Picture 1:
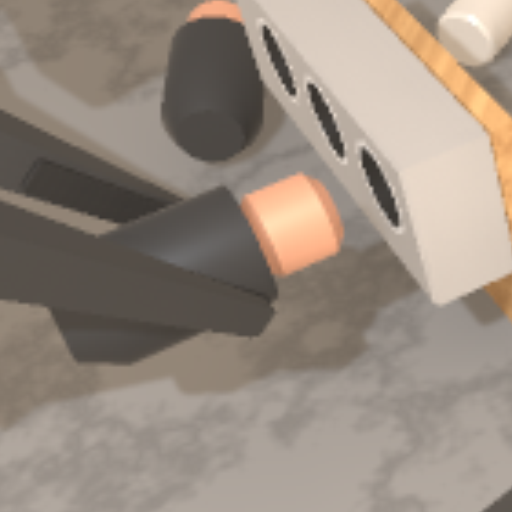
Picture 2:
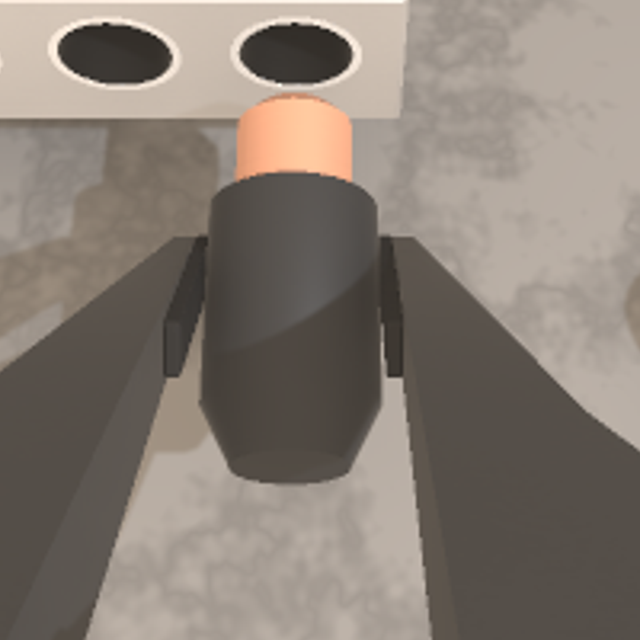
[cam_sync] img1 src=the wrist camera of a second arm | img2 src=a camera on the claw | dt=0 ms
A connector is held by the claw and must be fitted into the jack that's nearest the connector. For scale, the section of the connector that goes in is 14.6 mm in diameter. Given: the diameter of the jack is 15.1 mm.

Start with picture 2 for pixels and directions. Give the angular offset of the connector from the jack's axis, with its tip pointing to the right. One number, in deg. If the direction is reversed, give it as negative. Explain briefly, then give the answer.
Tip at (294, 113)
30 mm back along its center line: (291, 335)
If it were straight, that would be at (290, 335)
The difference has a component of 1.9 px to the right
At about 8.6 px/mm, that's 1.9 / 8.6 = 0.2 mm
Its tail end leans asin(0.2 / 30) = 0° that way
=> 0
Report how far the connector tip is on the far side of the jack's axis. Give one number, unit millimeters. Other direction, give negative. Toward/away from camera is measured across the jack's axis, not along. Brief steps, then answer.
Picture 2: tip at (294, 113), jack at (296, 55)
Picture 1: tip at (330, 208), jack at (380, 187)
Let g be the gap along the axis, d the offset away from picture 2's camera, and s the offset to the right in picture 2
s ≈ 0.0 mm
In picture 2 it looks 7.5 mm out along the axis: 0.84 g + 0.55 d = 7.5
In picture 1 it looks -0.1 mm across the axis (down is positive): 0.76 d + 0.65 s = -0.1
Solving: g = 9.0 mm, d = -0.1 mm
=> -0.1
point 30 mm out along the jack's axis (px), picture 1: (208, 260)
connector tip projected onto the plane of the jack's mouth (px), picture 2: (296, 54)
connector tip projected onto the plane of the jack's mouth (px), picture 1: (379, 186)
